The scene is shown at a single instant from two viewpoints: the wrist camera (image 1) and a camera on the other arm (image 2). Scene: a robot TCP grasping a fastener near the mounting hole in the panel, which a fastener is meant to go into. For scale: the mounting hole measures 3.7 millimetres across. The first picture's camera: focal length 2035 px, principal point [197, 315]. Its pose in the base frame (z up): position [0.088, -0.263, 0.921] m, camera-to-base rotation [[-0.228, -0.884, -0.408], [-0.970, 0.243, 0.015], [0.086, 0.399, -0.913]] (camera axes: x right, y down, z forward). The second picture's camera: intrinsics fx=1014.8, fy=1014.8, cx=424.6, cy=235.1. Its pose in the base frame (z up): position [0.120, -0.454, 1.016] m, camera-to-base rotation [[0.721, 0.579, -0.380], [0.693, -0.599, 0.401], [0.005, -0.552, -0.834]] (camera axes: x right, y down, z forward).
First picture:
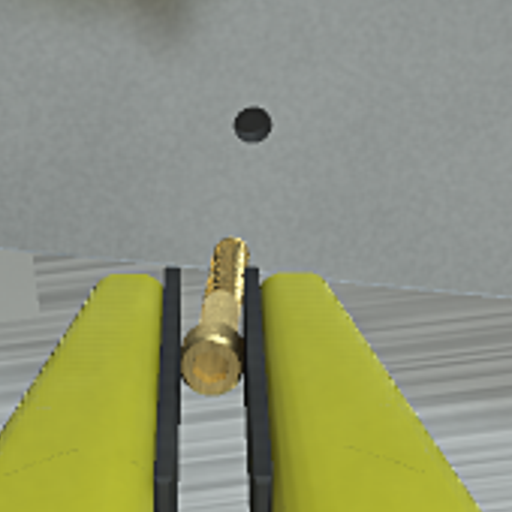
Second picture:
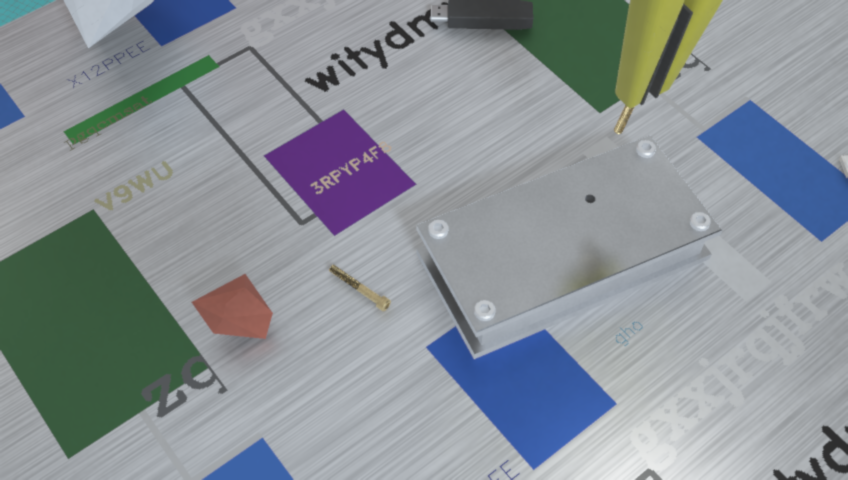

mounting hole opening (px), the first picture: [252, 125]
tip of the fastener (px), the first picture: [231, 253]
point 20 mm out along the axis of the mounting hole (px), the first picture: [278, 197]
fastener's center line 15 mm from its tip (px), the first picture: [219, 319]
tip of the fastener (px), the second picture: [618, 130]
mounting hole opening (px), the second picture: [590, 198]
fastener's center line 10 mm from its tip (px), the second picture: [628, 109]
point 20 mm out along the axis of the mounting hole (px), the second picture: [598, 162]
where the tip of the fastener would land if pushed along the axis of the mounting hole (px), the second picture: [602, 191]
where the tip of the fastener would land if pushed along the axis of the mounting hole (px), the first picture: [197, 127]
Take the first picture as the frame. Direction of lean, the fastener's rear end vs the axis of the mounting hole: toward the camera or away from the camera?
toward
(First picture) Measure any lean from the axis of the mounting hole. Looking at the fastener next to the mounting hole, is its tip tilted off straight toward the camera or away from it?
Its tip is tilted off away from the camera.
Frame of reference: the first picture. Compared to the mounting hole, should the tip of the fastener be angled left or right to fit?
Left.
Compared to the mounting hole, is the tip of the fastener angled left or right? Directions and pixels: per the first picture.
Right.
